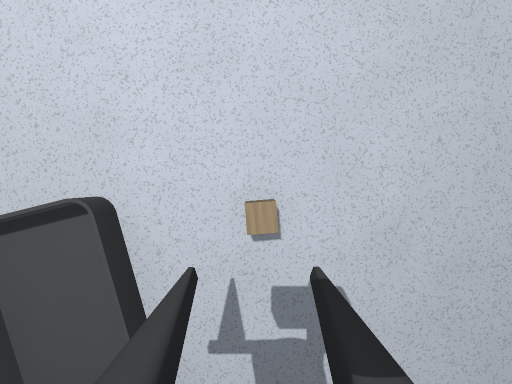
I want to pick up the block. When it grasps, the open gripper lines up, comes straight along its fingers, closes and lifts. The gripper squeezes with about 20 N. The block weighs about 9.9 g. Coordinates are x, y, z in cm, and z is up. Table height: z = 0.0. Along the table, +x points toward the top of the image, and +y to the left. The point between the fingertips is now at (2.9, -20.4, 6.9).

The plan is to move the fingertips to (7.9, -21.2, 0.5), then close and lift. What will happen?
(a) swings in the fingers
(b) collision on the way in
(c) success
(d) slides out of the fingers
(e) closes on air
c
